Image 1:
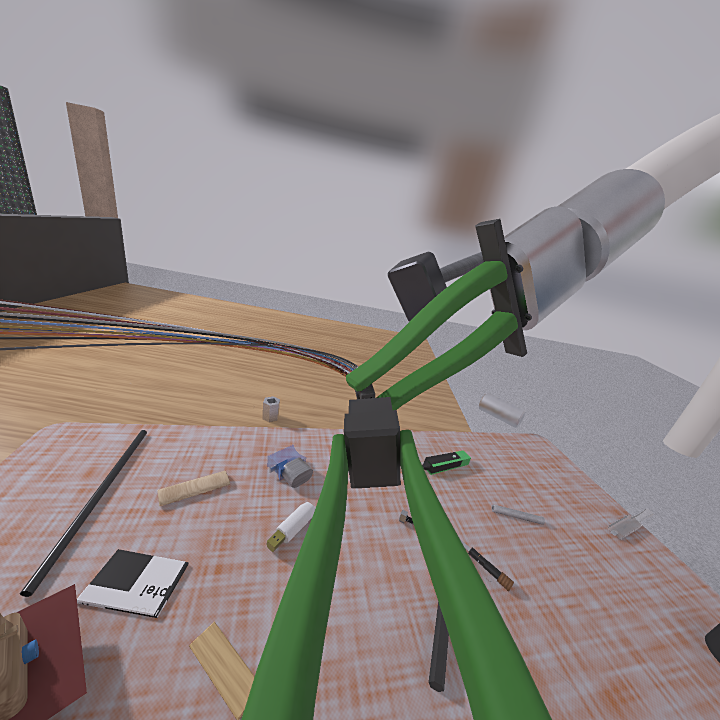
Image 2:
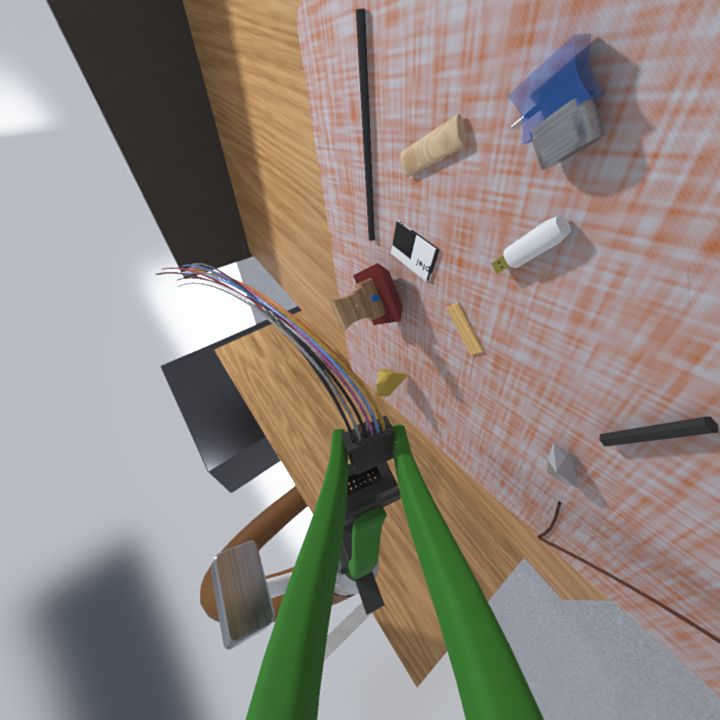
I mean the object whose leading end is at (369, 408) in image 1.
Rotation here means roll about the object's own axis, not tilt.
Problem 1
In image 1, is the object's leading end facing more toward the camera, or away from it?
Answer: Toward
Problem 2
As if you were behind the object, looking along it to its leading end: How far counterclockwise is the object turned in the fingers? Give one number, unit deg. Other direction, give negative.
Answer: 20
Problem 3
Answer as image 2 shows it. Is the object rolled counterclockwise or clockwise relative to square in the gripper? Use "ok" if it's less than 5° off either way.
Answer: Counterclockwise
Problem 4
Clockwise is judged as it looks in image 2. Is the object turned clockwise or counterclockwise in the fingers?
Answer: Counterclockwise
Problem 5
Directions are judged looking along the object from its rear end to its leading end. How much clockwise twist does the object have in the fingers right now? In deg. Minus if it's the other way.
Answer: -20
